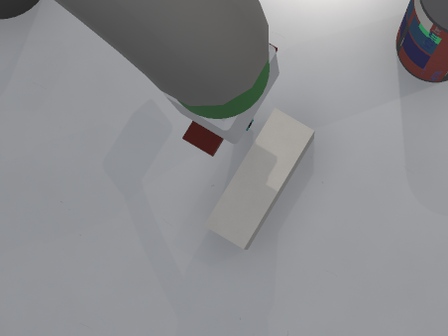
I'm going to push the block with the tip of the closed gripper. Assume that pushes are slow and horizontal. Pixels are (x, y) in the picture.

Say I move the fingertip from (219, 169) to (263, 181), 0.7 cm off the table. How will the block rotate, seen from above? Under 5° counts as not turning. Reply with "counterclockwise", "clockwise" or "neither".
neither
